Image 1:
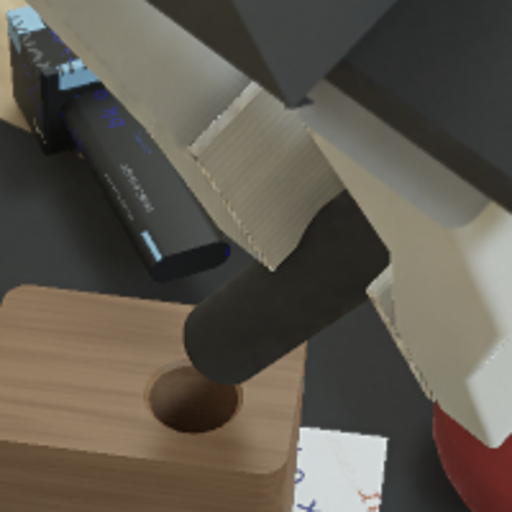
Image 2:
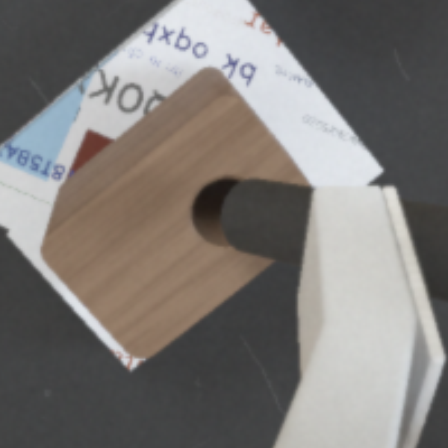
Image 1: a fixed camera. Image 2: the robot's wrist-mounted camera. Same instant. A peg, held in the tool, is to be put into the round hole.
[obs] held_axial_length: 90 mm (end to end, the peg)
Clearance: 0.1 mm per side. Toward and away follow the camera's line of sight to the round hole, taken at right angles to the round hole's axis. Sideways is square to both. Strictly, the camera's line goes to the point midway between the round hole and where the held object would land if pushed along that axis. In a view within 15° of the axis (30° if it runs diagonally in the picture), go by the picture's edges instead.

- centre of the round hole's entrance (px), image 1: (193, 395)
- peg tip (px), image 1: (223, 341)
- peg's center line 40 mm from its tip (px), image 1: (370, 235)
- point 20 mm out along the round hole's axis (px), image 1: (194, 299)
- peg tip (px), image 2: (251, 215)
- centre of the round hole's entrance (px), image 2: (227, 214)
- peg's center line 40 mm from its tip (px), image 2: (431, 250)
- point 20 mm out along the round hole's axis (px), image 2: (238, 247)
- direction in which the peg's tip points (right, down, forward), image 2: [-0.52, -0.04, 0.85]
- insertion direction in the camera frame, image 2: [0.00, -0.17, 0.99]
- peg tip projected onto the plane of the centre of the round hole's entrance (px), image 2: (243, 198)
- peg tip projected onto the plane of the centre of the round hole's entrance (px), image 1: (222, 397)

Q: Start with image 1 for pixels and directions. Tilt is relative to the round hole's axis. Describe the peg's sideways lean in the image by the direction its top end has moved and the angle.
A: Right, 25°

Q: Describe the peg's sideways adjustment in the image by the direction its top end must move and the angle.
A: Left, 25°

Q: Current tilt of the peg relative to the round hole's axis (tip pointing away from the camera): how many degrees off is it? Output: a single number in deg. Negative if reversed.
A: 21

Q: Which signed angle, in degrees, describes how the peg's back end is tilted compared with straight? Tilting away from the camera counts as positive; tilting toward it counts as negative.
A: -21°

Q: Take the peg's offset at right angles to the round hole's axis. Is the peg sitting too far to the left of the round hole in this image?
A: No

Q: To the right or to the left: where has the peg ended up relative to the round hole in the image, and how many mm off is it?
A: To the right, 4.1 mm
